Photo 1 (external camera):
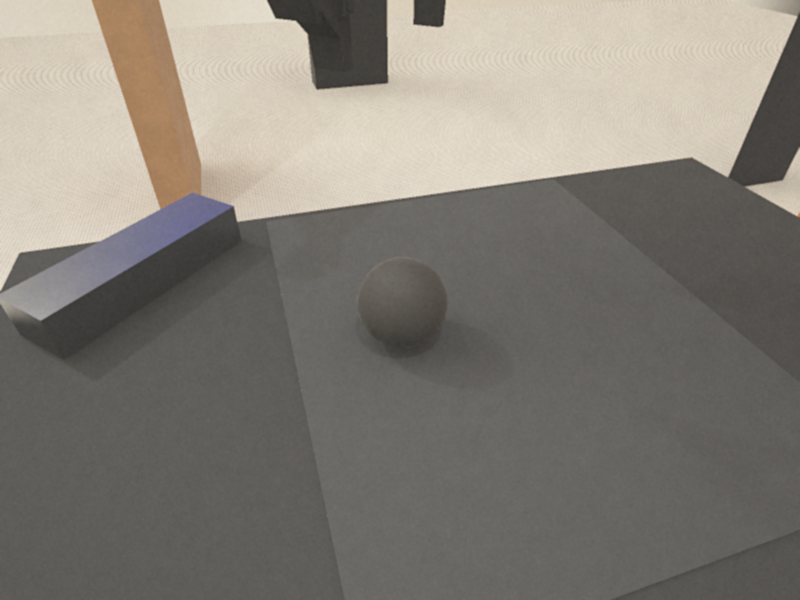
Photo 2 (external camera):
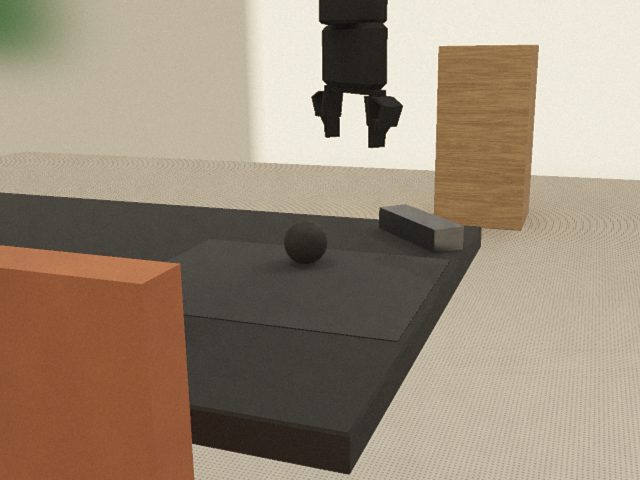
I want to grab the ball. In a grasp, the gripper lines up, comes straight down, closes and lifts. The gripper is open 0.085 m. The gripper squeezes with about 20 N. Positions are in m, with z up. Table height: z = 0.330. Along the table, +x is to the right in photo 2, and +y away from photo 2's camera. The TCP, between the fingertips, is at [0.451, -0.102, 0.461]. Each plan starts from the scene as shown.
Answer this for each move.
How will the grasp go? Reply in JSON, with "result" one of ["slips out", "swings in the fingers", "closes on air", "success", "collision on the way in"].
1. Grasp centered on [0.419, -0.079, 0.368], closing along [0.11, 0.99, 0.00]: {"result": "slips out"}
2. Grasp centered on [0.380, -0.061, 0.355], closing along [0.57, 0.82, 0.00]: {"result": "slips out"}
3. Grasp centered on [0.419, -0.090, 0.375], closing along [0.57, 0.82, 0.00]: {"result": "closes on air"}
